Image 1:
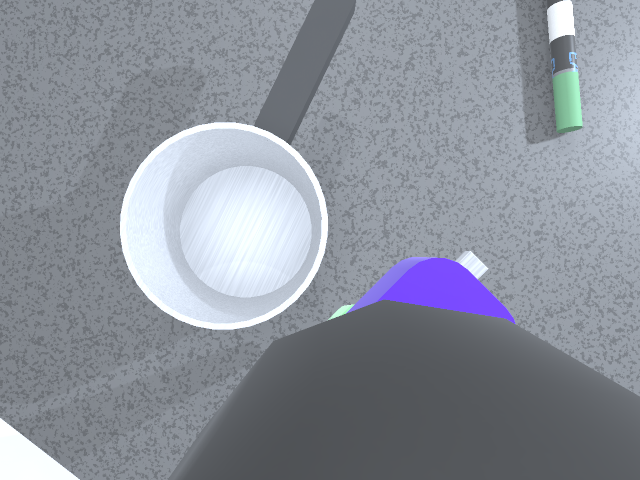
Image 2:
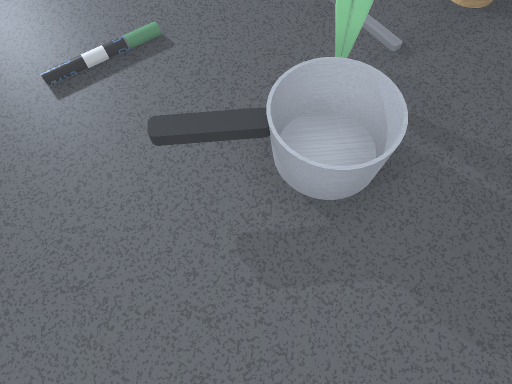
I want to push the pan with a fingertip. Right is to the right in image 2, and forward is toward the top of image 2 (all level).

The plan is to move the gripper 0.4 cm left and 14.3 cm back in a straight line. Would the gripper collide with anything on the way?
Yes.
